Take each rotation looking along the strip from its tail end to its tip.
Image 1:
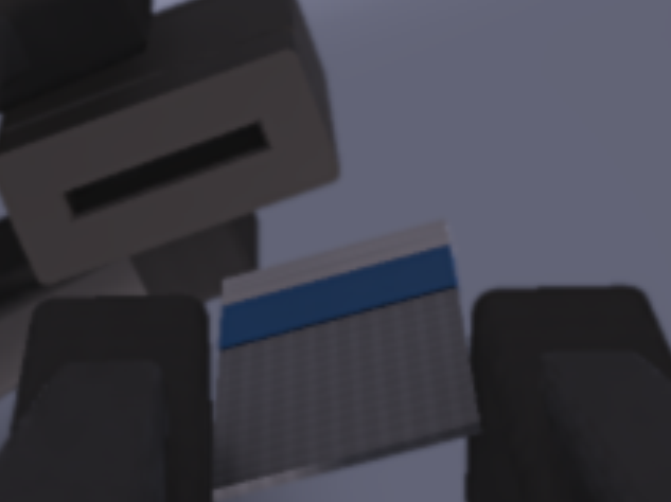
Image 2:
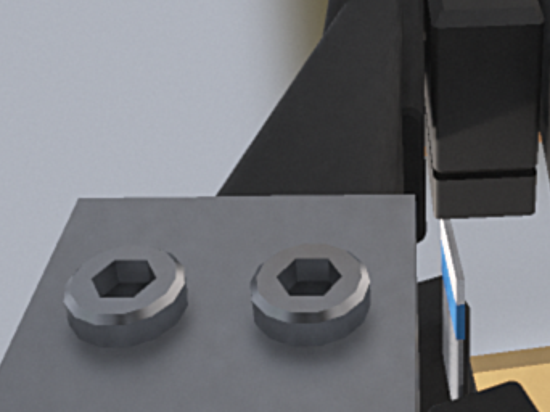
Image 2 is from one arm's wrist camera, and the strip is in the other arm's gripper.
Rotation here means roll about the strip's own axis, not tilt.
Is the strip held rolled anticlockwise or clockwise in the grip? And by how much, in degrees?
Anticlockwise, 16 degrees

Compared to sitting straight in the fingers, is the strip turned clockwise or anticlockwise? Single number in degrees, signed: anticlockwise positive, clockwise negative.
+16

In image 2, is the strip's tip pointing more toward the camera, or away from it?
Toward
